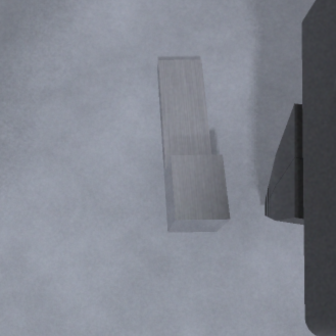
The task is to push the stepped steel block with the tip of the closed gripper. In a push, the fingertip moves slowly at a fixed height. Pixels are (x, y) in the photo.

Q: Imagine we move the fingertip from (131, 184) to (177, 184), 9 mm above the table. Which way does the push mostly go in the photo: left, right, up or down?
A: right

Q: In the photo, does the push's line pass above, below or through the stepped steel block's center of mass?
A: Below it

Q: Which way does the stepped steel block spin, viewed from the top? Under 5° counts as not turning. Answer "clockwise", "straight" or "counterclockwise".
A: counterclockwise
